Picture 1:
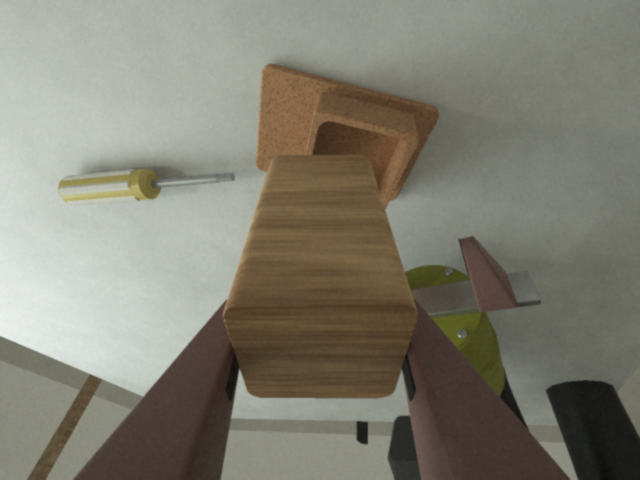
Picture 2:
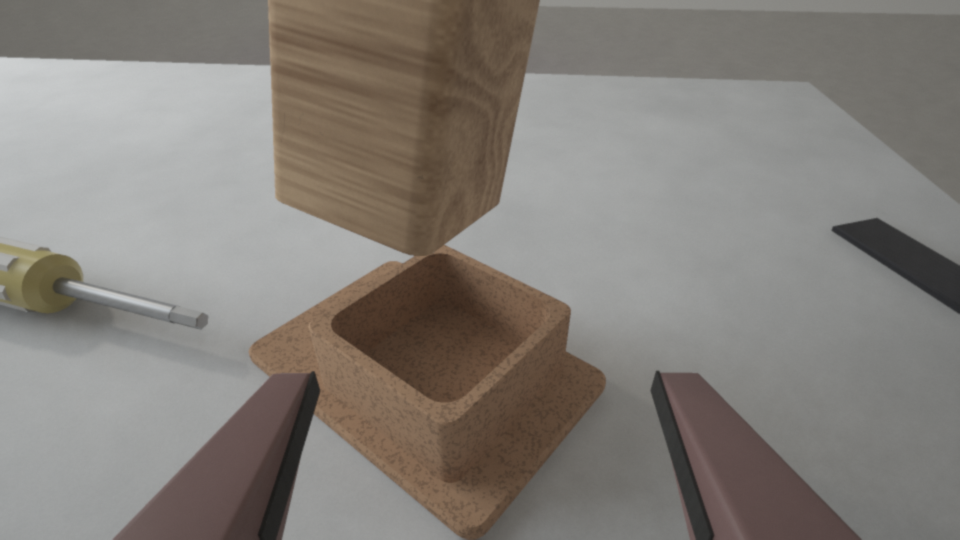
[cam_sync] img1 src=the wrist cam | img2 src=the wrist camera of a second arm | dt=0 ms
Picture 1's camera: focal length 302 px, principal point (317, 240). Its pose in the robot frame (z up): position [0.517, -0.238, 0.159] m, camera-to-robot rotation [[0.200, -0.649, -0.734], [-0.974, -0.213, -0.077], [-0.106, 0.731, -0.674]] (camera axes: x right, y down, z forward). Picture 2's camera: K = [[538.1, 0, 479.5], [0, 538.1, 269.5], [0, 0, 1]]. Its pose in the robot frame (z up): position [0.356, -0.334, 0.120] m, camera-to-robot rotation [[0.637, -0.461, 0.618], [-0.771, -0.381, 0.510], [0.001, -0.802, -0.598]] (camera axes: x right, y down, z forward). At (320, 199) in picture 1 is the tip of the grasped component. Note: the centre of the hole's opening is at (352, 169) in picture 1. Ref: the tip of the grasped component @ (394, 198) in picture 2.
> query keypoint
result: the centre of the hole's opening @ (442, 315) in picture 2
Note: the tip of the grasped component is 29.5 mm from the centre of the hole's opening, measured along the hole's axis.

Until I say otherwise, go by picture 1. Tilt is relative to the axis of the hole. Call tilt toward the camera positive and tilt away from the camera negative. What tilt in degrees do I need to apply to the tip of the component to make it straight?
+9°
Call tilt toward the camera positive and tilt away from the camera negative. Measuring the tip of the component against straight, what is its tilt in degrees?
-9°
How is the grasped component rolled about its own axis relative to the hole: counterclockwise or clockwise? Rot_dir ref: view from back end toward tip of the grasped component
Counterclockwise
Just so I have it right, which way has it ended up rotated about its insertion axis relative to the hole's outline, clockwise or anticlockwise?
Anticlockwise
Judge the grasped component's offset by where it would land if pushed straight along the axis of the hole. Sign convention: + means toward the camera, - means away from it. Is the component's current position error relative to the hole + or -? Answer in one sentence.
The error is +.
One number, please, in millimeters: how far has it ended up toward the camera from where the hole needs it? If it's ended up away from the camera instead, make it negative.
+3 mm
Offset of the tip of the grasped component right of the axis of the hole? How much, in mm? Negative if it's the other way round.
-14
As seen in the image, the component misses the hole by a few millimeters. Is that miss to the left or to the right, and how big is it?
To the left, 14 mm
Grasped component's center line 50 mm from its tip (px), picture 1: (320, 281)
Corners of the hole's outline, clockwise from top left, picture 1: (319, 118), (412, 141), (378, 209), (303, 192)
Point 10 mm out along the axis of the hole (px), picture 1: (352, 181)
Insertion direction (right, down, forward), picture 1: [0.11, -0.73, 0.67]
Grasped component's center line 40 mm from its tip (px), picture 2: (410, 19)
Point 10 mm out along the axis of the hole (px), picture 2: (440, 285)
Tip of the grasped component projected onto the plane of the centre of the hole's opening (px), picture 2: (404, 293)
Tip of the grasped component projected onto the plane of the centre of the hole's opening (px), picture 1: (326, 162)
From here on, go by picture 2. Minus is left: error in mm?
-9 mm
